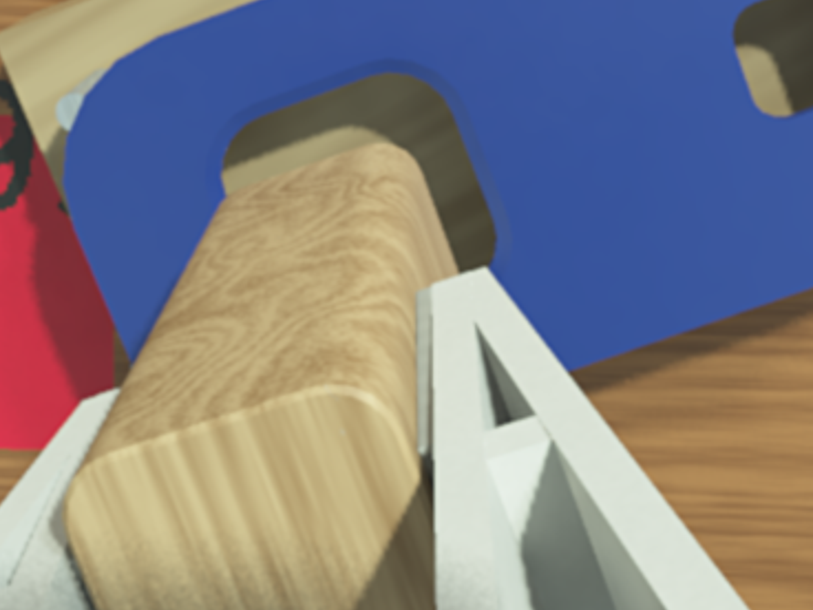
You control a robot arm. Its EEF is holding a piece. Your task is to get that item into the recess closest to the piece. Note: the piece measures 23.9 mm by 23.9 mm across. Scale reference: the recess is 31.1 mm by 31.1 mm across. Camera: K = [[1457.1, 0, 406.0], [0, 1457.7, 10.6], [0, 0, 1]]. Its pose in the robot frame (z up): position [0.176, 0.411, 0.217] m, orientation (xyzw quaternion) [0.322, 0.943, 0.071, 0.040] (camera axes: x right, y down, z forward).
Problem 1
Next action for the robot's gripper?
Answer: It's lined up and straight, so guide it straight in.
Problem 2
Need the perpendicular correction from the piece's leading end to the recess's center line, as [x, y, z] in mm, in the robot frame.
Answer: [0.5, 1.3, 0.0]
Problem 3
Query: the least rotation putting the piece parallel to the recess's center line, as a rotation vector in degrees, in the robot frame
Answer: [0, 0, 0]
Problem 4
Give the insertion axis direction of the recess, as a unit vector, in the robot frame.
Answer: [0.00, 0.00, -1.00]
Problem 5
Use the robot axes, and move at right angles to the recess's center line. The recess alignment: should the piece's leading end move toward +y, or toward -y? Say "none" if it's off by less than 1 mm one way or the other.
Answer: +y
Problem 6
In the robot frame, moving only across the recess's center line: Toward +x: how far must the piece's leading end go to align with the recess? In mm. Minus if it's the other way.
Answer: 0
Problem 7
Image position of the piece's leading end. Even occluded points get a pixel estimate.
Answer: (341, 265)
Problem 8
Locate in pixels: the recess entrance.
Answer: (358, 209)
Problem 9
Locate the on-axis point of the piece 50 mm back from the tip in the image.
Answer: (292, 482)
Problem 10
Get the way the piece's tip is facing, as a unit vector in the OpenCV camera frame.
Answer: [0.03, -0.16, 0.99]
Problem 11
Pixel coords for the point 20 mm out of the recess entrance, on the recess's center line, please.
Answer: (347, 261)
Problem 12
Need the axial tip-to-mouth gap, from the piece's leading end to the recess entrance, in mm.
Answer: 25 mm
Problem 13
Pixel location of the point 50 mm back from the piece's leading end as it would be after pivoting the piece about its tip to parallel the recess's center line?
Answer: (292, 482)
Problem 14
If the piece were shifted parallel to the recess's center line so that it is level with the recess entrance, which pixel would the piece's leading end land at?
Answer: (355, 199)
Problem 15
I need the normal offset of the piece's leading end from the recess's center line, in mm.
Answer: 1 mm
